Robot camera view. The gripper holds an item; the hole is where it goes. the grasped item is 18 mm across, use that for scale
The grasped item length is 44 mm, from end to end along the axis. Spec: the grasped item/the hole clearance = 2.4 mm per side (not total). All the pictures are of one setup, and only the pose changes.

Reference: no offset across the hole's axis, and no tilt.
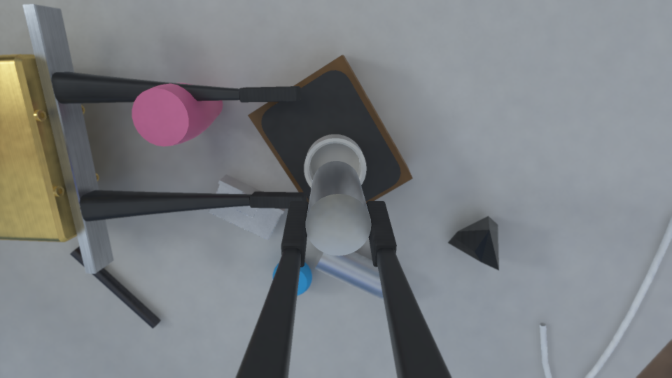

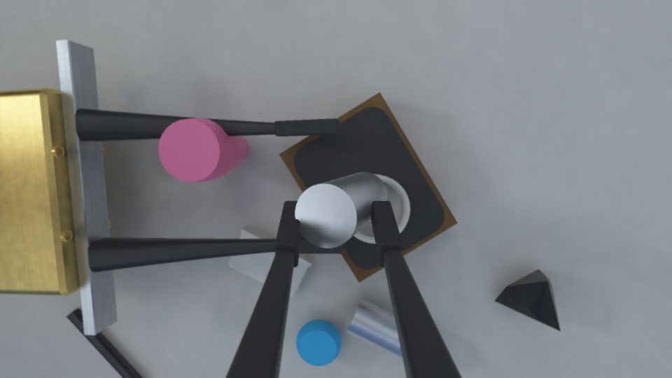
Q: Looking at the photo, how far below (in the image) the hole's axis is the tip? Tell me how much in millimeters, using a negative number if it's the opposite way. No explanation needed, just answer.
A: -6
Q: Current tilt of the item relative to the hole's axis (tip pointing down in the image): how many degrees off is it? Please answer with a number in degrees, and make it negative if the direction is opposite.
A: -3
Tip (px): (364, 195)
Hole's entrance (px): (375, 209)
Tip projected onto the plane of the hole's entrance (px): (362, 193)

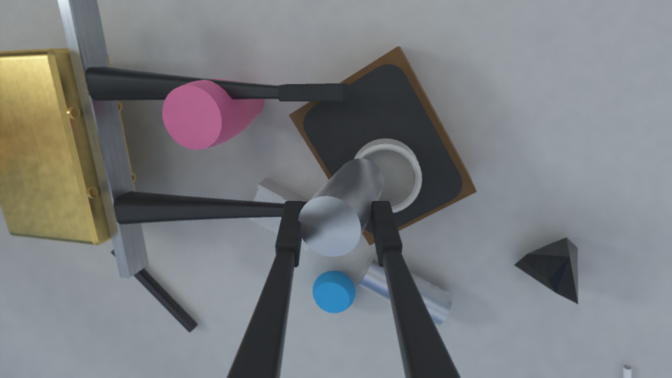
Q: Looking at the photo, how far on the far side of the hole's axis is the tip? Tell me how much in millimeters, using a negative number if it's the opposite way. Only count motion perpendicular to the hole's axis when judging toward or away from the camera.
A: 1
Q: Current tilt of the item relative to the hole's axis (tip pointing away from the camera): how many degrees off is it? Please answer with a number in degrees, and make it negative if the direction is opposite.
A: -2
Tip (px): (360, 181)
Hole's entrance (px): (385, 179)
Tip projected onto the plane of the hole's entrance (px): (360, 179)

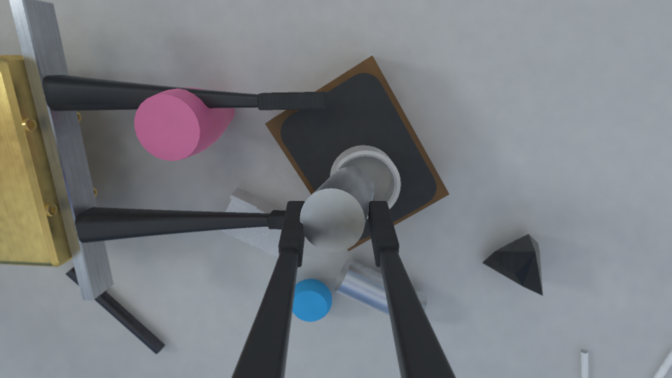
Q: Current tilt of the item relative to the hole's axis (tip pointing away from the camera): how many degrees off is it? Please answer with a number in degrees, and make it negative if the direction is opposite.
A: 7
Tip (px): (350, 190)
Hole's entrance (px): (365, 185)
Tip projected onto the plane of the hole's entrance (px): (350, 187)

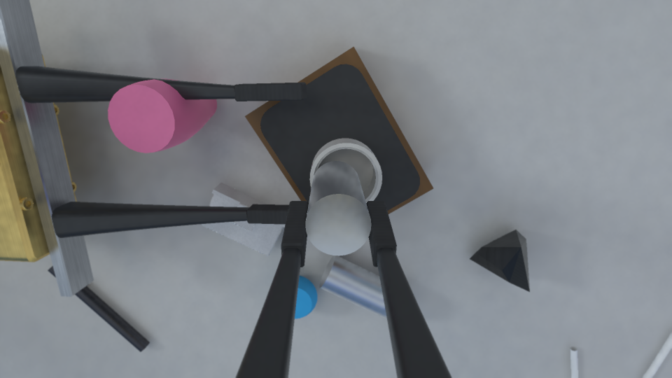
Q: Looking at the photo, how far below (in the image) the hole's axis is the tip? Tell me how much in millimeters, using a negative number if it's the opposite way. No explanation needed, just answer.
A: 2
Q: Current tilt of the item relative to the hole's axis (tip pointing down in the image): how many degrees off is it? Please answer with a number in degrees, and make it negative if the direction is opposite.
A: 0
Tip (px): (336, 184)
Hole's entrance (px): (346, 178)
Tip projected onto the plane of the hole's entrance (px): (336, 183)

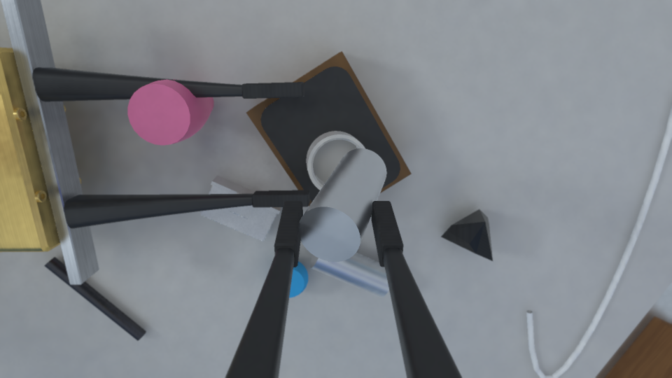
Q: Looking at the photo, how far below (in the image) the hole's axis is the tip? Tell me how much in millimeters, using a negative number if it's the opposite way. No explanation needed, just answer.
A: -4
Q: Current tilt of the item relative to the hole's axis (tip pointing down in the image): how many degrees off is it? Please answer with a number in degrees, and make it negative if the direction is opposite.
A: -12
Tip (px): (362, 171)
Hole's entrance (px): (339, 165)
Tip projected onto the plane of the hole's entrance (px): (350, 157)

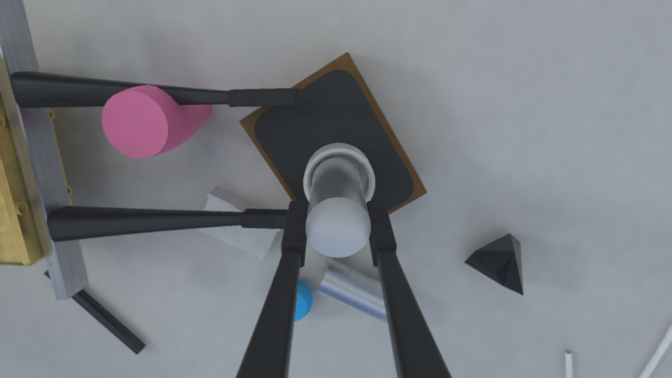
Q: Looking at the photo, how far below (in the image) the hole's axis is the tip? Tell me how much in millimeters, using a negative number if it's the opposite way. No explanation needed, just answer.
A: -1
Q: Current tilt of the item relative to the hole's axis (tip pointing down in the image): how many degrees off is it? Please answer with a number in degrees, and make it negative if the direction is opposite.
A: -3
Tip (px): (336, 180)
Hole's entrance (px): (339, 183)
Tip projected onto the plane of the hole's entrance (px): (336, 179)

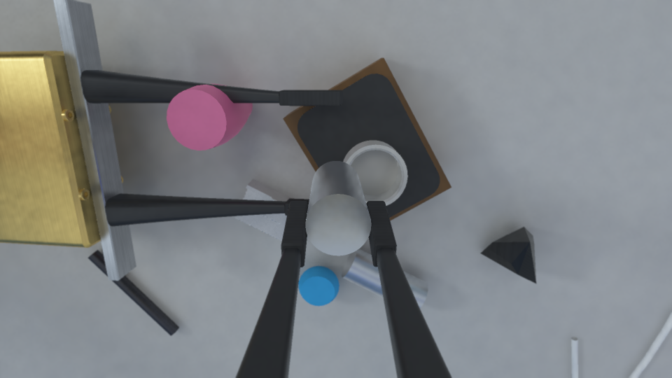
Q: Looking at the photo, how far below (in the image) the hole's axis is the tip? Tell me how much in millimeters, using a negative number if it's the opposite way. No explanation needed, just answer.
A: -2
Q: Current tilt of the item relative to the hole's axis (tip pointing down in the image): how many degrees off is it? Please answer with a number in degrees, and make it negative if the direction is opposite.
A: 0
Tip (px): (336, 184)
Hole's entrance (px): (375, 177)
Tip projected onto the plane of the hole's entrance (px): (335, 173)
